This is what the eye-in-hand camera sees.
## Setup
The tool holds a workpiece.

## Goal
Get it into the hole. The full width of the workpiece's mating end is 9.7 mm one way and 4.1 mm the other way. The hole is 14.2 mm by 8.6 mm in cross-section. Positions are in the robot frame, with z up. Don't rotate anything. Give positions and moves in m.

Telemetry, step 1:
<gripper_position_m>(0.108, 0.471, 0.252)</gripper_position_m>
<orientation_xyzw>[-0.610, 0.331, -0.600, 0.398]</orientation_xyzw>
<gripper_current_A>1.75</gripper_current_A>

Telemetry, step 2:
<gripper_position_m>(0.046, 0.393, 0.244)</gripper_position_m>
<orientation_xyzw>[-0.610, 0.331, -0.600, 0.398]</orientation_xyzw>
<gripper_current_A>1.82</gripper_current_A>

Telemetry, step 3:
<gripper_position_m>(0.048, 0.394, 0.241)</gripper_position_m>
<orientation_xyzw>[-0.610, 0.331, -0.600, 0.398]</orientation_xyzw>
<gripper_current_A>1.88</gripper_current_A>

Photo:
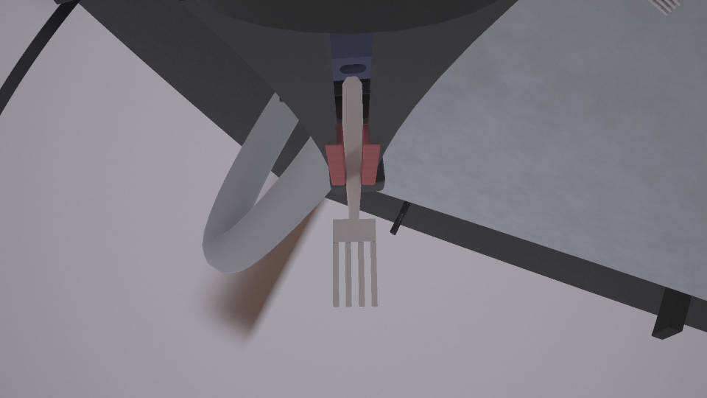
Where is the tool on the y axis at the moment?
0.394
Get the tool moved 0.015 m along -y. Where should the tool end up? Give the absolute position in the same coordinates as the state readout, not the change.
(0.048, 0.379, 0.241)
